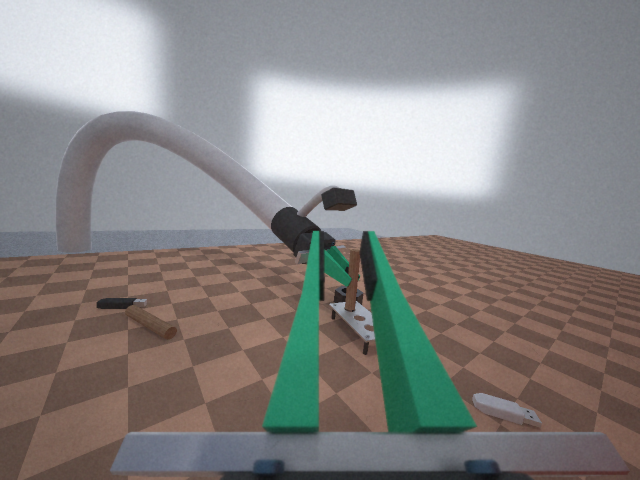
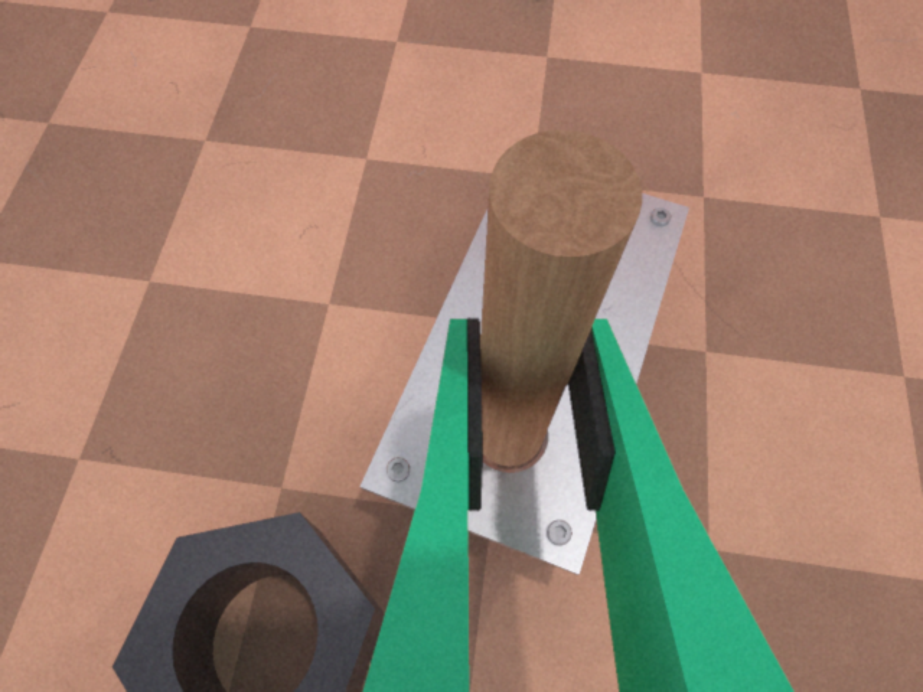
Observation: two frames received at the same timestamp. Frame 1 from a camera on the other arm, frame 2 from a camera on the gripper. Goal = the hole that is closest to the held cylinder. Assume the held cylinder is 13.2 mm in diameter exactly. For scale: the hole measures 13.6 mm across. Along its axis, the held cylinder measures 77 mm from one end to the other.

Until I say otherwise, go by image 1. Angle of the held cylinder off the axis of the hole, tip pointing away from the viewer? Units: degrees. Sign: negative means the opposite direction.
-1.2
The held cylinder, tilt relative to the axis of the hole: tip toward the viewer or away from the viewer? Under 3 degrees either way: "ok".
ok
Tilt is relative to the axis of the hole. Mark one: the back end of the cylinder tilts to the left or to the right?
left
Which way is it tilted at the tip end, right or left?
right
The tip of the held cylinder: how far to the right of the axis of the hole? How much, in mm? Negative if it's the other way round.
0.0
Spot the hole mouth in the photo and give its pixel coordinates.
[349, 309]
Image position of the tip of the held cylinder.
[349, 307]
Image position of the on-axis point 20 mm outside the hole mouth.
[351, 294]
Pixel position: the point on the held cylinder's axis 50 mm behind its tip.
[353, 271]
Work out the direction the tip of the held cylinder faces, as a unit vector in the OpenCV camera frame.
[-0.07, 0.98, 0.16]
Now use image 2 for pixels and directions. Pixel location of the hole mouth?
[509, 434]
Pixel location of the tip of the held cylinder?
[509, 432]
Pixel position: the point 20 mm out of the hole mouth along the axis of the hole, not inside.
[517, 397]
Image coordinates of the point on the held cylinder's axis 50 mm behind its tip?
[534, 322]
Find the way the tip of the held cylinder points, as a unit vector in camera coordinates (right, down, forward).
[0.00, 0.39, 0.92]
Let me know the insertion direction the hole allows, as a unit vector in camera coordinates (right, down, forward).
[0.00, 0.43, 0.90]
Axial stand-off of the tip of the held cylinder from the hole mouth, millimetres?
1.5 mm
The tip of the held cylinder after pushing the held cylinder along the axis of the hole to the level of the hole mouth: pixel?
[508, 434]
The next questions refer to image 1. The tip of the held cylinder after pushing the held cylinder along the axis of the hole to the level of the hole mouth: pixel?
[349, 308]
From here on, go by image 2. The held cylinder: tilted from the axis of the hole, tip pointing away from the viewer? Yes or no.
Yes
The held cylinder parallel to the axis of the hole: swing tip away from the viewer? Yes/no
No
